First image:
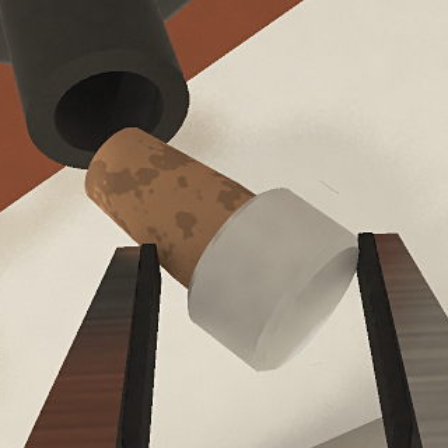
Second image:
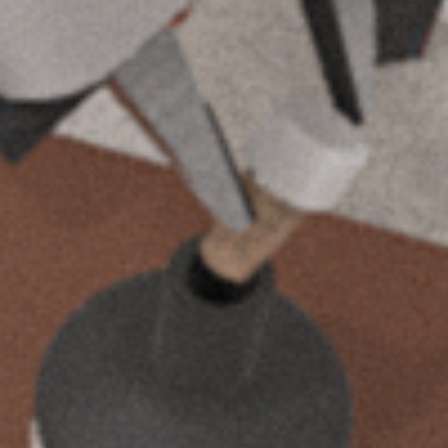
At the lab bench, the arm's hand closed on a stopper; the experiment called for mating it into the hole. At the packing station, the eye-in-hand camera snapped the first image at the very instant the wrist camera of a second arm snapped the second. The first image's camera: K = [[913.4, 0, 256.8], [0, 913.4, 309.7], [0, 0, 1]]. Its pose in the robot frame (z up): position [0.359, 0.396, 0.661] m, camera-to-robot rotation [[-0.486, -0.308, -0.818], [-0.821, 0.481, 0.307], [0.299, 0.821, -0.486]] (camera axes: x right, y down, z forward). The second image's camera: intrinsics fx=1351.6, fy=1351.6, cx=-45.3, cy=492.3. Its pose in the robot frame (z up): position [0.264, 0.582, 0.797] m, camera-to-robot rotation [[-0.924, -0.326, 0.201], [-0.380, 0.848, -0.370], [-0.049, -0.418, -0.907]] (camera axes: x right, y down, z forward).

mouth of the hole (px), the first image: [109, 113]
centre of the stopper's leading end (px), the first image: [115, 164]
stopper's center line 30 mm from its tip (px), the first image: [308, 305]
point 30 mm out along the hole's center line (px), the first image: [170, 311]
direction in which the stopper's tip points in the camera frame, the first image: [-0.76, -0.57, 0.30]
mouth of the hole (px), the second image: [221, 275]
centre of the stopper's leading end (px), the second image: [226, 260]
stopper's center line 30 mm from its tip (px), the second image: [321, 128]
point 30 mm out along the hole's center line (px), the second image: [244, 175]
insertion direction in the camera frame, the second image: [0.05, 0.42, 0.91]
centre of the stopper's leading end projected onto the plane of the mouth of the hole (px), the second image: [221, 282]
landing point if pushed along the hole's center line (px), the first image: [102, 121]
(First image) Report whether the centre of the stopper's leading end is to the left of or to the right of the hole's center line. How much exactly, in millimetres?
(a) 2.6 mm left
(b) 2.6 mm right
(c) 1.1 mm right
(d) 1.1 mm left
d
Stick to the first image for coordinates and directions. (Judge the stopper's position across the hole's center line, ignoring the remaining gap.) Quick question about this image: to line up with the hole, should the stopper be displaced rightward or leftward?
It should be displaced rightward.
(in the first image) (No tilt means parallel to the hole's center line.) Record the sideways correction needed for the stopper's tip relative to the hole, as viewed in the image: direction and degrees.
Right, 32°
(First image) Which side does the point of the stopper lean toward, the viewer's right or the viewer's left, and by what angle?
The viewer's left, 32°
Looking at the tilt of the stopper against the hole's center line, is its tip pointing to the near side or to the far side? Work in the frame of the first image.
near side
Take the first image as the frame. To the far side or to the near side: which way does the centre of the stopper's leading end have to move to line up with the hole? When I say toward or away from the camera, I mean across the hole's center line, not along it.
near side
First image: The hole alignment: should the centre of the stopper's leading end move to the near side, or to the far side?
near side
